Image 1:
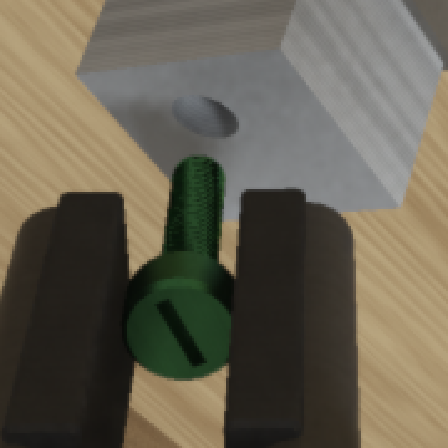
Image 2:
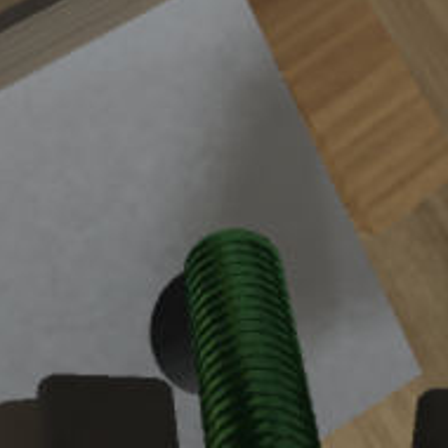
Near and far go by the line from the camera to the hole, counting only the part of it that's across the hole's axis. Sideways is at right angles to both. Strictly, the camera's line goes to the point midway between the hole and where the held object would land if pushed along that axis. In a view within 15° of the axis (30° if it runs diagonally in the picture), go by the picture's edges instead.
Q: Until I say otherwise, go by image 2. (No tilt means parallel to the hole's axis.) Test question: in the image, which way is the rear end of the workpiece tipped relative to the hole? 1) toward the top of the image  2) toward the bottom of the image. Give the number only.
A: 2
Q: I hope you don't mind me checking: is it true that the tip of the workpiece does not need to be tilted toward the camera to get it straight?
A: No
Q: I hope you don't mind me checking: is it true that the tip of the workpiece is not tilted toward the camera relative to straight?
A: Yes
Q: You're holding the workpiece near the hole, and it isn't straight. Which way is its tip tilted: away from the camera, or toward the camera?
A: away
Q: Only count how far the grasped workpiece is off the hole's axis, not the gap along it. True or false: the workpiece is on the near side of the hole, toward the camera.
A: True
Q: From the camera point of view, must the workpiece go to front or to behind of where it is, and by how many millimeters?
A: To behind, 2 mm
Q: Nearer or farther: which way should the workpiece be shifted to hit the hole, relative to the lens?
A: Farther
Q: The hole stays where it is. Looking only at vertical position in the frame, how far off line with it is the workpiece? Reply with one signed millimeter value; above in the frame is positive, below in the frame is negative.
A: +4 mm
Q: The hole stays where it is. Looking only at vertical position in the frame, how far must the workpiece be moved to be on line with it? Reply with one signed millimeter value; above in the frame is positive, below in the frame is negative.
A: -4 mm
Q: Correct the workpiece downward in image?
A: Yes
